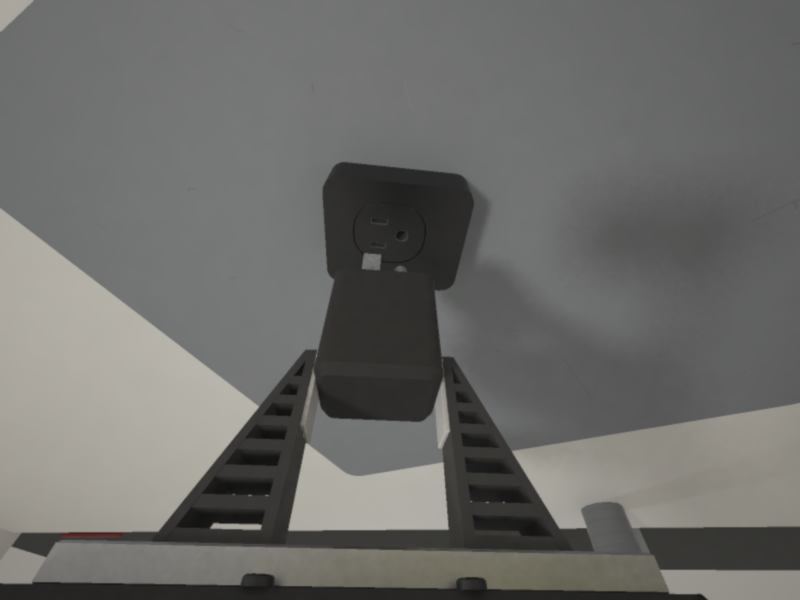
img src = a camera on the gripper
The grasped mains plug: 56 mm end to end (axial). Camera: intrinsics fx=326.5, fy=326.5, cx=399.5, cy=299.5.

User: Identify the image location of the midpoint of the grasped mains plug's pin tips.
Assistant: (385, 269)

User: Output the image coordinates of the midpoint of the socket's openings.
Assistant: (389, 234)

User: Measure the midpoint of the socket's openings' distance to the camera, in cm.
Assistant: 15.8 cm

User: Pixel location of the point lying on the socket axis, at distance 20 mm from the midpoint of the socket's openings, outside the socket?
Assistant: (387, 258)

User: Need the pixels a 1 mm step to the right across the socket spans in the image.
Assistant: 2.1

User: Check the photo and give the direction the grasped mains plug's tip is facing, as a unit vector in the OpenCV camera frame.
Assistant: [0.01, -0.70, 0.72]

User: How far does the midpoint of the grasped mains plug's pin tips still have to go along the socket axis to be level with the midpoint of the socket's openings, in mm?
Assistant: 33 mm

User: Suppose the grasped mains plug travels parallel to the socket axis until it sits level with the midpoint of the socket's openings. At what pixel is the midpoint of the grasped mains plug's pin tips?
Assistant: (389, 228)

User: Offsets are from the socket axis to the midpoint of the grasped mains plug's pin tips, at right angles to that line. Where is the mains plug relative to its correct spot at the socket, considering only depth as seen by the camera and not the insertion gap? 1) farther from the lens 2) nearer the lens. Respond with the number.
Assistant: 2

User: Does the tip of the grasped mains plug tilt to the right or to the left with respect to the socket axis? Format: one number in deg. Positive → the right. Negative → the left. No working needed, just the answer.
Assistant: -1

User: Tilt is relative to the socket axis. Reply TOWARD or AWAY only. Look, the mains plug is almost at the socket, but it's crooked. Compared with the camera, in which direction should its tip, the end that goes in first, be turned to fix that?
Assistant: AWAY

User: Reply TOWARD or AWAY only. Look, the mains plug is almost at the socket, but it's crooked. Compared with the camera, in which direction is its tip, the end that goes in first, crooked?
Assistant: TOWARD

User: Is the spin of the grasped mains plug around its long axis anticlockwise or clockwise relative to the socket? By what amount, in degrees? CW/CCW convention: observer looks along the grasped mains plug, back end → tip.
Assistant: 1° anticlockwise
